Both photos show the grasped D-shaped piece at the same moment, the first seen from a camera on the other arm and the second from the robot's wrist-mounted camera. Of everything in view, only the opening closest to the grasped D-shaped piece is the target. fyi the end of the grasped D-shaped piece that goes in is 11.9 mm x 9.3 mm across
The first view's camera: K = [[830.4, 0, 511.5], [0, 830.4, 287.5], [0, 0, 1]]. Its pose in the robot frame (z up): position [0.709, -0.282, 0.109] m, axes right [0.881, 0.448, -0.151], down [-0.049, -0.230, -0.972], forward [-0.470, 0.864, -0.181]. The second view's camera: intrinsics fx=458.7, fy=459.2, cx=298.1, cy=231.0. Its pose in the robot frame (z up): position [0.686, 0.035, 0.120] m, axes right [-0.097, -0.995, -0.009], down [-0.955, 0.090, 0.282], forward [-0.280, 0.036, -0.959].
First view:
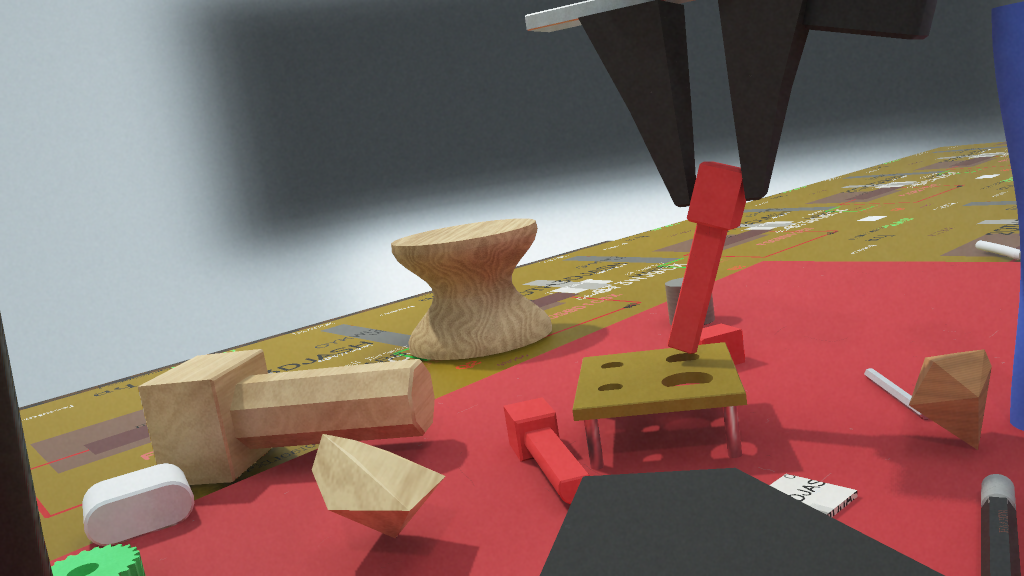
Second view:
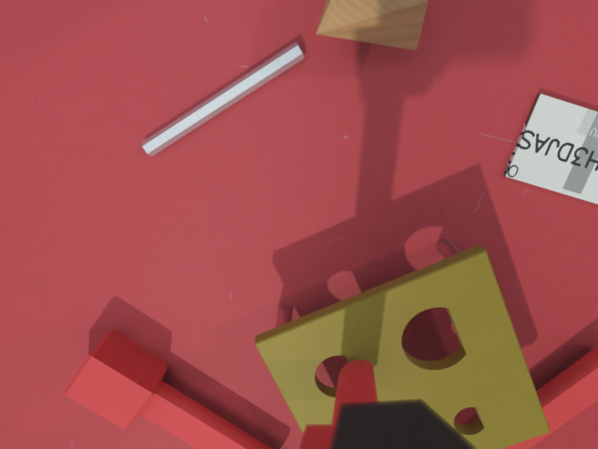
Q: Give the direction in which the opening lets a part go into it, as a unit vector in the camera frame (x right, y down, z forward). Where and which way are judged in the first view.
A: [0.15, 0.97, 0.18]

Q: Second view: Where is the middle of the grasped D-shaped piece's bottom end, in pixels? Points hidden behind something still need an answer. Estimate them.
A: (360, 381)

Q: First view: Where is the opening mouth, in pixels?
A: (682, 358)

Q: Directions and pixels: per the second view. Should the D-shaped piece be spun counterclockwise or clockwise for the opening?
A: Counterclockwise

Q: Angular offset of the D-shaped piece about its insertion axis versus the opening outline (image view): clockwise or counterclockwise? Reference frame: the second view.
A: clockwise

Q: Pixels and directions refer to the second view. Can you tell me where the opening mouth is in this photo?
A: (339, 376)

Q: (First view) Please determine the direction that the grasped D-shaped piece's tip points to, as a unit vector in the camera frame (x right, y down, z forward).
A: [-0.18, 0.95, 0.25]

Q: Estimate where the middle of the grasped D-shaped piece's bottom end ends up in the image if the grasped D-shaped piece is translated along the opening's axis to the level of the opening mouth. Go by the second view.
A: (358, 369)

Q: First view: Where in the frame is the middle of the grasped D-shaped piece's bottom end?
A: (681, 349)

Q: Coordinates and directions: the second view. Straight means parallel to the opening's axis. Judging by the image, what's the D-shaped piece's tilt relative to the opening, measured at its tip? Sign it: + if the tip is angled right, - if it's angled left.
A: 4°

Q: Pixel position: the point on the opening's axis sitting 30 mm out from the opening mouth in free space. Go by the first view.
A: (674, 285)

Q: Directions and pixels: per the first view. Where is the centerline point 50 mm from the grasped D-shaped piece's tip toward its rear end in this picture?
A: (712, 226)

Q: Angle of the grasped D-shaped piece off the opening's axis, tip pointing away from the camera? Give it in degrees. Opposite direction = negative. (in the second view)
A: +19

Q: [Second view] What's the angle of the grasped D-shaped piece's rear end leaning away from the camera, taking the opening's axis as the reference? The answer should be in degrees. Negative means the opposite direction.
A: -19

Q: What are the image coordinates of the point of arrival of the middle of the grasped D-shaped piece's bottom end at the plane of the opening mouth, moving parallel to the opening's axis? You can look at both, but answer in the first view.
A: (683, 362)

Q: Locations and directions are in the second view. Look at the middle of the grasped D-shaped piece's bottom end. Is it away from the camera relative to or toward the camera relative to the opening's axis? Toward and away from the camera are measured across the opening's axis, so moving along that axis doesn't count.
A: toward

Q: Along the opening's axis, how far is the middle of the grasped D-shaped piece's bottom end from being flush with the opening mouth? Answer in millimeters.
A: 5.5 mm

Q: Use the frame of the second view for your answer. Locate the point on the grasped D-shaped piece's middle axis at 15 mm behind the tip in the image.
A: (361, 400)
